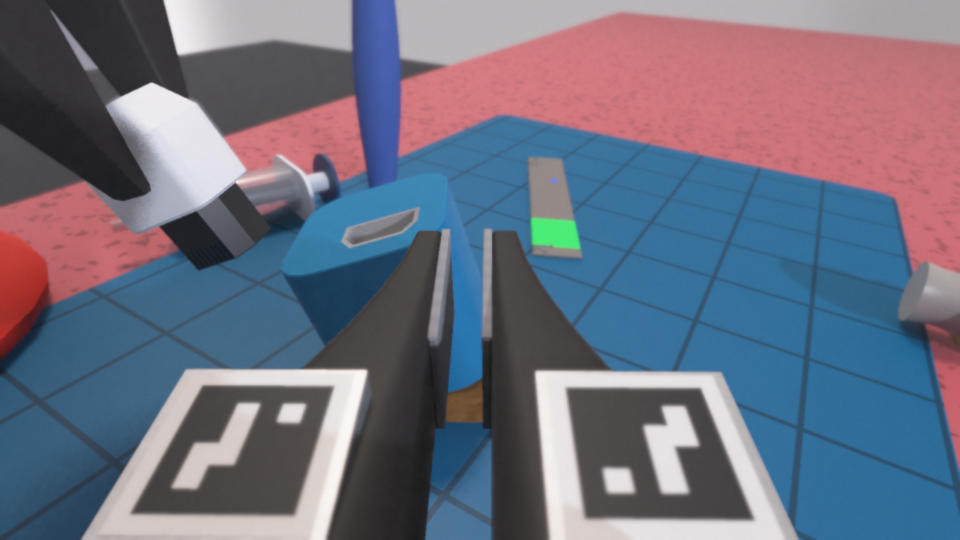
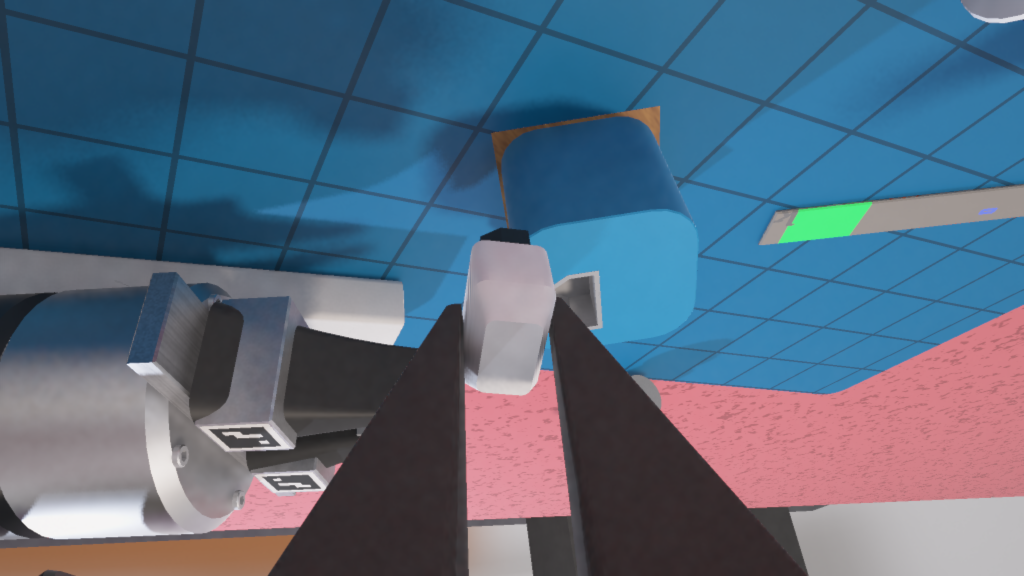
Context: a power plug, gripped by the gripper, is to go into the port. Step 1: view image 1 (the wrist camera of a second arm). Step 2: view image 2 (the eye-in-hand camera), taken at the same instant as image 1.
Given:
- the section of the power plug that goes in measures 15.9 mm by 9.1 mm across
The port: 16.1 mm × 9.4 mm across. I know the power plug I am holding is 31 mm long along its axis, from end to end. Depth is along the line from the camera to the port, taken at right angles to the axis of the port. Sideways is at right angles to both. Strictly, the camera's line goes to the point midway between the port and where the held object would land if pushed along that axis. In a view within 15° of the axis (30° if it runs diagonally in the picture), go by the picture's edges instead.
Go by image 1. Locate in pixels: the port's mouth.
[379, 228]
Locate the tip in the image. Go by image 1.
[231, 251]
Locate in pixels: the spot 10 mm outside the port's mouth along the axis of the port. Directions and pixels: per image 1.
[362, 189]
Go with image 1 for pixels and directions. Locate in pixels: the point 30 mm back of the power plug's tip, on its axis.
[116, 113]
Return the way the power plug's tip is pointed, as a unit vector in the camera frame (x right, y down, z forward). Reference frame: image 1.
[0.43, 0.77, 0.48]
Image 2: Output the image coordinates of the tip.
[499, 262]
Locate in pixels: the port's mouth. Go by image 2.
[576, 304]
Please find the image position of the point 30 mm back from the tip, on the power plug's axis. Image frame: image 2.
[508, 354]
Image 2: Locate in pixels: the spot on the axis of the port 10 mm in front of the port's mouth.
[582, 334]
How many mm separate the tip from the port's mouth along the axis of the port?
10.7 mm
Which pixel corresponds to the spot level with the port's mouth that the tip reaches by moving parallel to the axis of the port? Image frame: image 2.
[495, 230]
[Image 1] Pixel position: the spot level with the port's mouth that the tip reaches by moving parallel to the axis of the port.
[258, 294]
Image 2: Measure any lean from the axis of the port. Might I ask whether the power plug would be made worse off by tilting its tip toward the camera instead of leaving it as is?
No
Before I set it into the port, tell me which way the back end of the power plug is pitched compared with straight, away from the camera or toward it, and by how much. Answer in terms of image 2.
Toward the camera by 9°
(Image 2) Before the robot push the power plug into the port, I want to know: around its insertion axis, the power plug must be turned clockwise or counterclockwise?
Counterclockwise
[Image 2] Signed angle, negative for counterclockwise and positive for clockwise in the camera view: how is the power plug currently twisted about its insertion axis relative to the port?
17°
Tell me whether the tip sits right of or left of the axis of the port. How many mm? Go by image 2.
left, 14.9 mm
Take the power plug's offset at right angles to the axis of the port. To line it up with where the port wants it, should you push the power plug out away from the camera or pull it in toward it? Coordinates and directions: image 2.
Push out
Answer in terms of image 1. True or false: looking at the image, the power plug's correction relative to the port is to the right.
True
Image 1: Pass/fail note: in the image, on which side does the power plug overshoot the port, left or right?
Left
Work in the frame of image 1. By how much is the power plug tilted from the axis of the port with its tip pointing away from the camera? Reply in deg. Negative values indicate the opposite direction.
-4
